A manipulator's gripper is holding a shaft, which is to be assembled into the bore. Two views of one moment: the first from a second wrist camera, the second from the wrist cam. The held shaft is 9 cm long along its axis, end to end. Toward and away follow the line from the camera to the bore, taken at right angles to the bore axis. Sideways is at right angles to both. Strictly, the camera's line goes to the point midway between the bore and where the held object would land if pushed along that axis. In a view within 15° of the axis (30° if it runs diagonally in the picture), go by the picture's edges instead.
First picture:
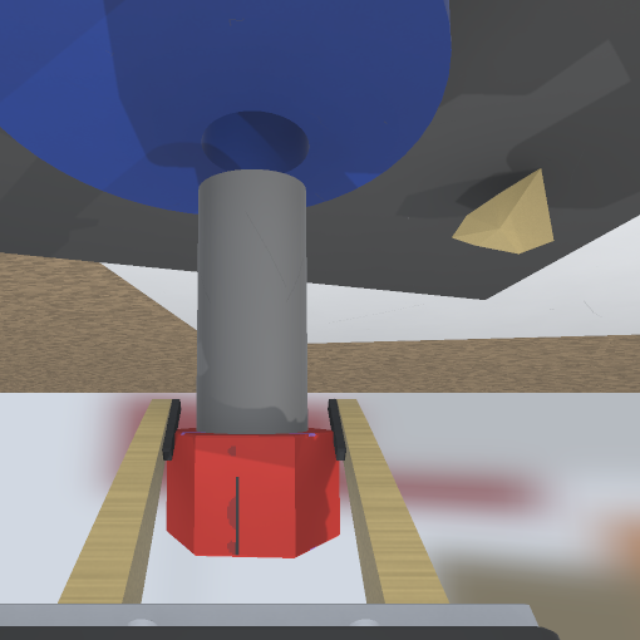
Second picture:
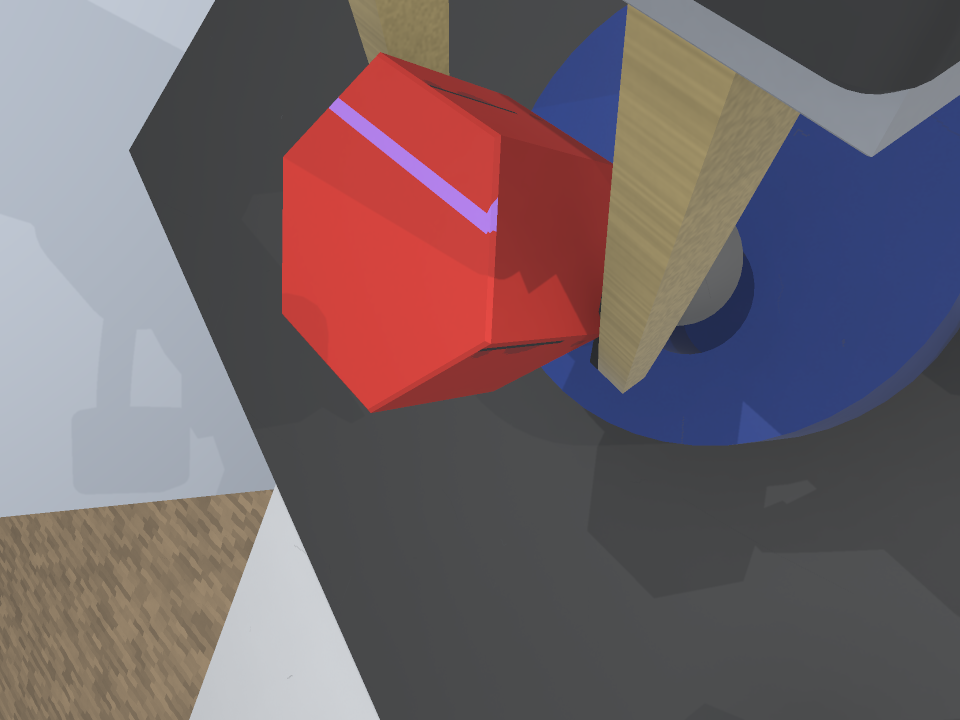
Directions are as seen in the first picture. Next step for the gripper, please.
Swing the shaft's back end 2.9 degrees to the left and 8.3 degrees nearer to the camera, pivoting on its tip. Move the shaft 6 mm further from the camera. Then slide it straight in.

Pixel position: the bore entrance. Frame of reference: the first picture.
x=255, y=147

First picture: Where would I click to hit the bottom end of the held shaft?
x=252, y=192

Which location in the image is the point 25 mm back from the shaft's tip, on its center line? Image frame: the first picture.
x=252, y=283

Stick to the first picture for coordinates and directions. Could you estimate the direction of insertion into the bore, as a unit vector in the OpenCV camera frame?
[0.05, -0.97, 0.23]

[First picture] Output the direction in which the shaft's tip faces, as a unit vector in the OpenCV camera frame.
[0.00, -1.00, 0.08]

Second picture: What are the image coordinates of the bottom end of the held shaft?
x=678, y=260

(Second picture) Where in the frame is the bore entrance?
x=689, y=291

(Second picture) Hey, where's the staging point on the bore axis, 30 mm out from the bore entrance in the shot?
x=639, y=271

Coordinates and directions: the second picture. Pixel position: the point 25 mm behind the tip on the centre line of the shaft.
x=624, y=256

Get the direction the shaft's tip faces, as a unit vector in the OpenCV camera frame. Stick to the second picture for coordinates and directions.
[0.63, -0.07, 0.77]

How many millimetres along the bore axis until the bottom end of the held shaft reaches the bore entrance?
18 mm

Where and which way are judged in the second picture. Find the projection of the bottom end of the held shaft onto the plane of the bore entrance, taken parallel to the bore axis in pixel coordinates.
x=704, y=273

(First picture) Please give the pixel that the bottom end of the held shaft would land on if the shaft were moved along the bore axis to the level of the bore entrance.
x=255, y=135
